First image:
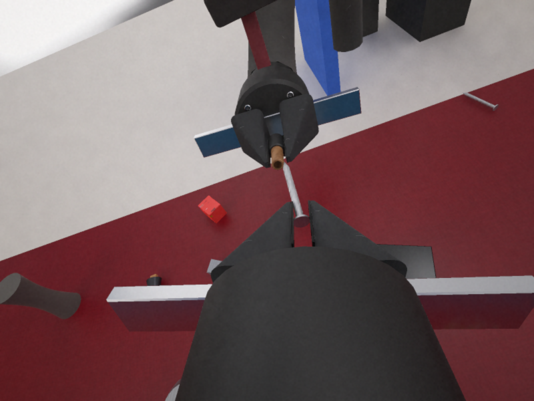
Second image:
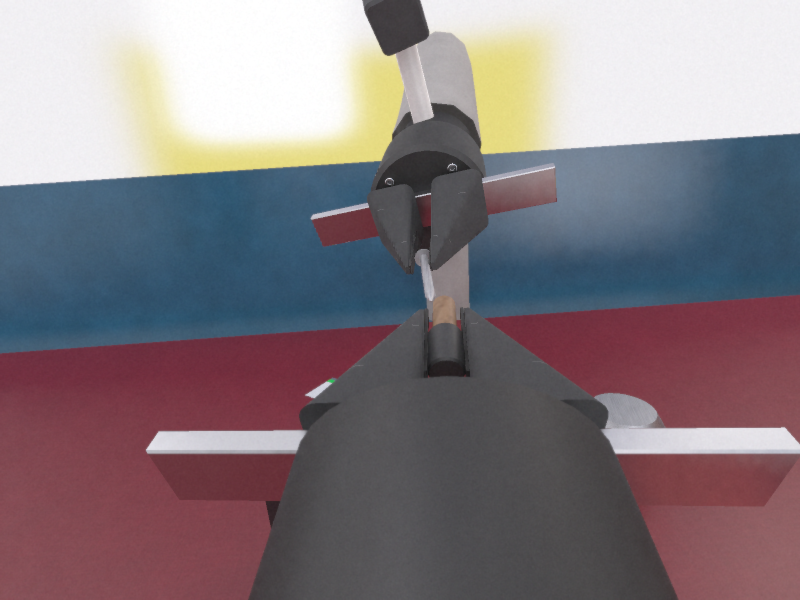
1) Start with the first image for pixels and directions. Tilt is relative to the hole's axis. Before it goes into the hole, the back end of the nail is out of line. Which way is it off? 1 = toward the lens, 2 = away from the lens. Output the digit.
2
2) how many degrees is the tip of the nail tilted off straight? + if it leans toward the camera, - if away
+7°
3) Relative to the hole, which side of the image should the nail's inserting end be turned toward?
Right
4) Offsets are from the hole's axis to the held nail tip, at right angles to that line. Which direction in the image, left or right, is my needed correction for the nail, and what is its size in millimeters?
Left, 4.1 mm
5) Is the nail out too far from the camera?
No
